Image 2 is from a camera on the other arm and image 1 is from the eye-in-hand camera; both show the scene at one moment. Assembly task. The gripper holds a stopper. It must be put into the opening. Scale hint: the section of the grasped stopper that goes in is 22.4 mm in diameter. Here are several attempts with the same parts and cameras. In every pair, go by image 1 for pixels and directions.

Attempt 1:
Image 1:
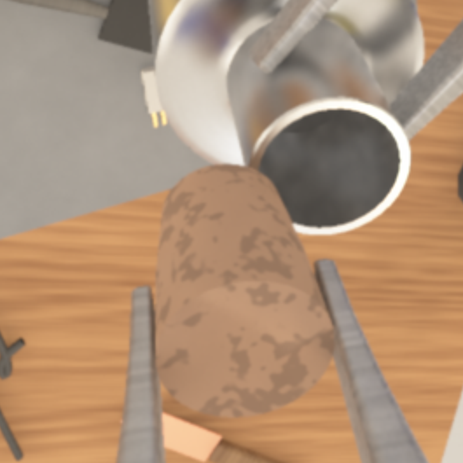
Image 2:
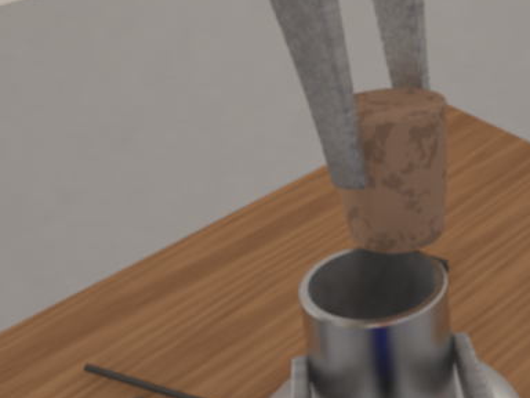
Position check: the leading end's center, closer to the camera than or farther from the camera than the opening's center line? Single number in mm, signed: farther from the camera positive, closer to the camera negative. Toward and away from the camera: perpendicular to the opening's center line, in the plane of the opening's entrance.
2

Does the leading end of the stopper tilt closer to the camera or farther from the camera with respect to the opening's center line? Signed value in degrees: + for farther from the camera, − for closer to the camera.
0

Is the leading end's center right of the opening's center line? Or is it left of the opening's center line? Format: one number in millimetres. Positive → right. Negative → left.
-19

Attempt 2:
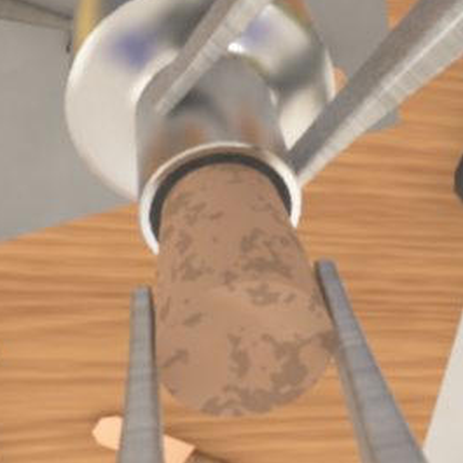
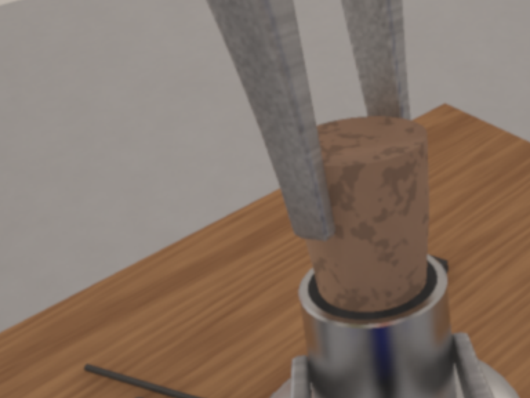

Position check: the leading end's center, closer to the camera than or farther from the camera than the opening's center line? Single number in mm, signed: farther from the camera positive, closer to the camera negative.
0

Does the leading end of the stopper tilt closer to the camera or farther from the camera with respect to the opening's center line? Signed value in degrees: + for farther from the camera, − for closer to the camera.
0

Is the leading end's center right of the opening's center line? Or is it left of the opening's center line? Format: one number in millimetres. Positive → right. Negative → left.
0

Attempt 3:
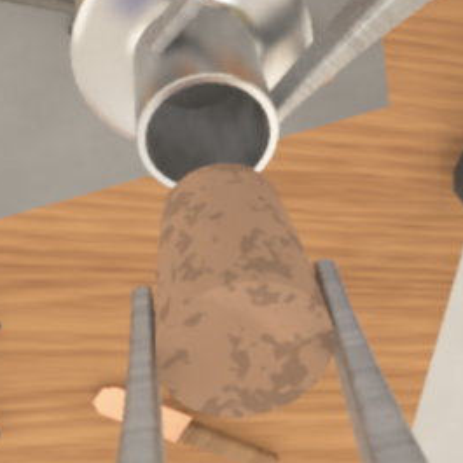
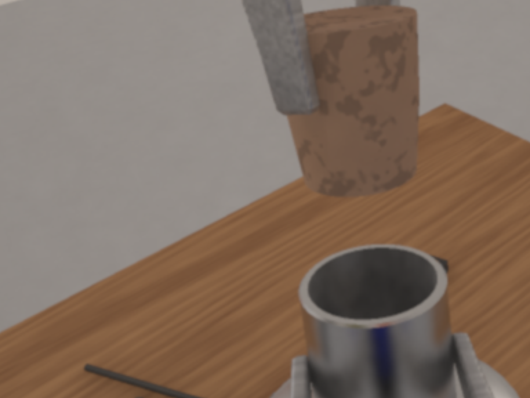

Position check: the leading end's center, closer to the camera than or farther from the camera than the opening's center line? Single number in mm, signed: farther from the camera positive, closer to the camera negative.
0

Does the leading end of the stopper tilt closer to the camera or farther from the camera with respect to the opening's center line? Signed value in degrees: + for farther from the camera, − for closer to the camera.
0

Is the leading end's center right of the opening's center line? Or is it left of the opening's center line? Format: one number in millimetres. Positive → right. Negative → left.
0

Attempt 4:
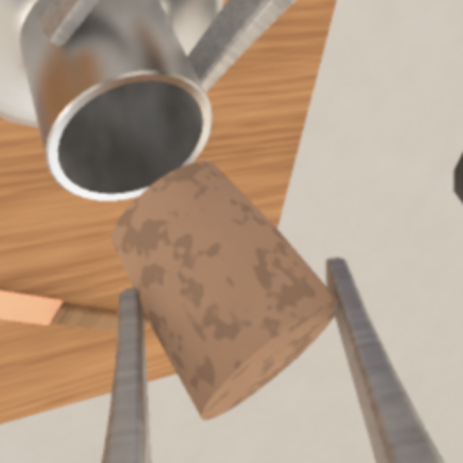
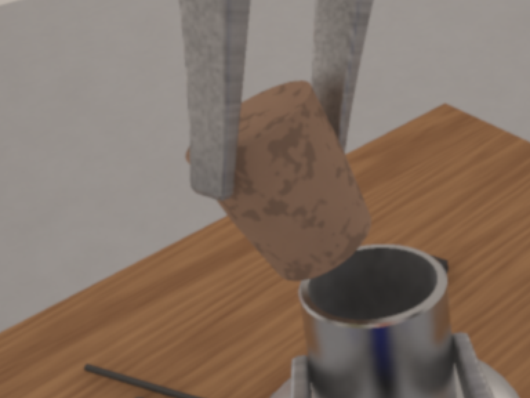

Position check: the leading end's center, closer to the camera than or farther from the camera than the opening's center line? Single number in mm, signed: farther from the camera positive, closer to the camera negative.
8

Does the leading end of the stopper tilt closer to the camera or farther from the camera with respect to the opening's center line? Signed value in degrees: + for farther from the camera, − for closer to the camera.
-17

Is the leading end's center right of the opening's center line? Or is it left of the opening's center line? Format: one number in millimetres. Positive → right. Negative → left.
1
